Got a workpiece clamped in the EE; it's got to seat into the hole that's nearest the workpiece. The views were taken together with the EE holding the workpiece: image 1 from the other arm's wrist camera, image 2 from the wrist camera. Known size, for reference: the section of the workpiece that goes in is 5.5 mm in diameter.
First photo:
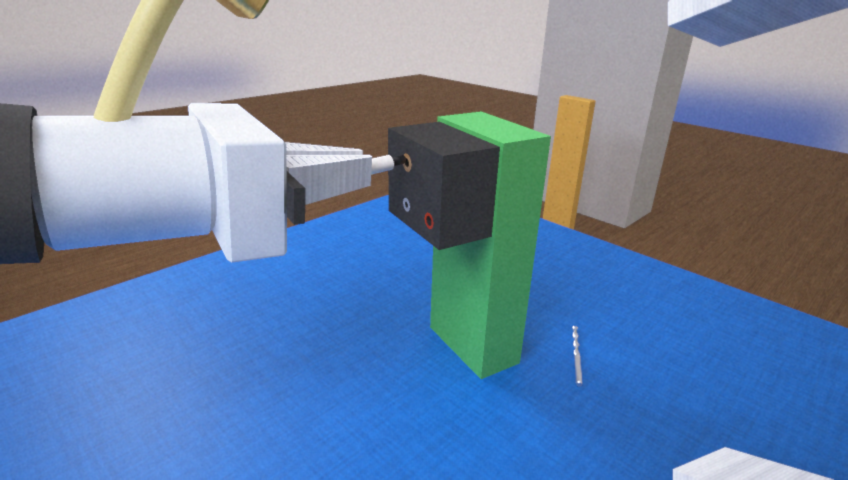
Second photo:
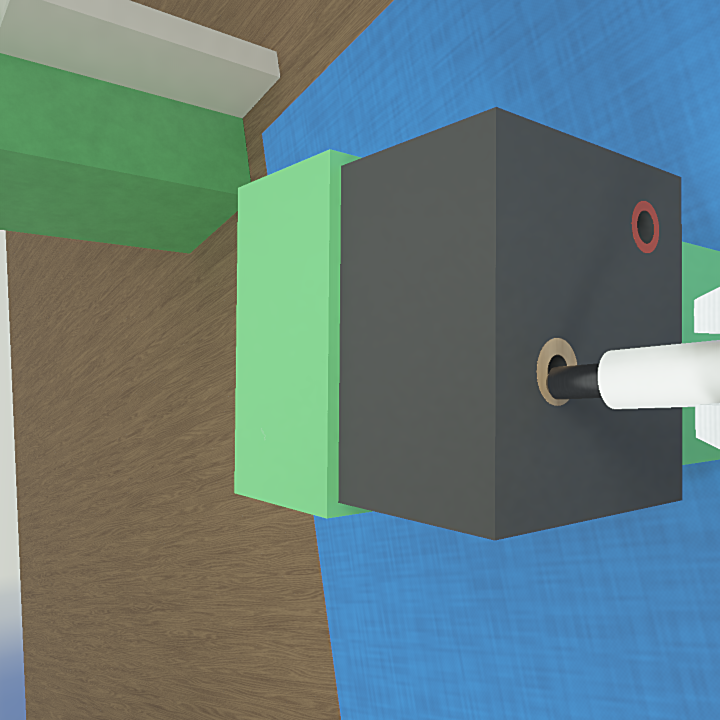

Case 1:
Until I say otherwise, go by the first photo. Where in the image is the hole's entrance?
(406, 162)
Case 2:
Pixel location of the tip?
(404, 159)
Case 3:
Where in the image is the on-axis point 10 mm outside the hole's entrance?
(392, 164)
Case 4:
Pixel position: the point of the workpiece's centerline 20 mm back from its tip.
(377, 165)
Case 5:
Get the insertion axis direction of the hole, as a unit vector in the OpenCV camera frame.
[0.86, -0.21, 0.46]
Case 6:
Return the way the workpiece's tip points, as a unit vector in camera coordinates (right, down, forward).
[0.83, -0.27, 0.49]
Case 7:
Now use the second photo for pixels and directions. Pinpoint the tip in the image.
(552, 383)
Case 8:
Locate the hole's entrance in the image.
(557, 371)
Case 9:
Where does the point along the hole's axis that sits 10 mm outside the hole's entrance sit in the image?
(611, 371)
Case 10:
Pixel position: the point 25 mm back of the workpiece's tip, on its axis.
(705, 373)
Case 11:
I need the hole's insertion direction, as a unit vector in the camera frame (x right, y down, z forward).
[-0.63, 0.01, 0.78]
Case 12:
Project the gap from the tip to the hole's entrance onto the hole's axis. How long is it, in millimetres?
0 mm
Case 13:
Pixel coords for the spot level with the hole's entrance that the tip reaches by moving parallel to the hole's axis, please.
(551, 383)
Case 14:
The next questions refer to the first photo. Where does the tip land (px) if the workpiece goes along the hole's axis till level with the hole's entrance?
(405, 159)
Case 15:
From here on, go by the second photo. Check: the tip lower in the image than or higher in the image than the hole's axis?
Lower
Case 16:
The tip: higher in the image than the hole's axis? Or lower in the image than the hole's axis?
Lower
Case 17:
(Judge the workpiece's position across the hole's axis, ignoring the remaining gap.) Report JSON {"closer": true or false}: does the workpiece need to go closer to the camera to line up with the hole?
{"closer": false}
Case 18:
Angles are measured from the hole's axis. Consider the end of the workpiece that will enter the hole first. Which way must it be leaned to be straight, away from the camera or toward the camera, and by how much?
Away from the camera, 2°
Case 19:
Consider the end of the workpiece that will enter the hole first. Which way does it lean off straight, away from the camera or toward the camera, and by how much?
Toward the camera, 2°
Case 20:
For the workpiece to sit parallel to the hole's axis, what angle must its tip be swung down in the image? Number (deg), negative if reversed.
-4
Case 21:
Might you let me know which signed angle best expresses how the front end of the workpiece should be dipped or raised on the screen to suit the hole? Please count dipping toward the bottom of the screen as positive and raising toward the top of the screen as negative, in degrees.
-4°
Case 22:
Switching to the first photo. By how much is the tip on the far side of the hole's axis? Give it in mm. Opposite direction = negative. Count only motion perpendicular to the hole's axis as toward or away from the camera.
1
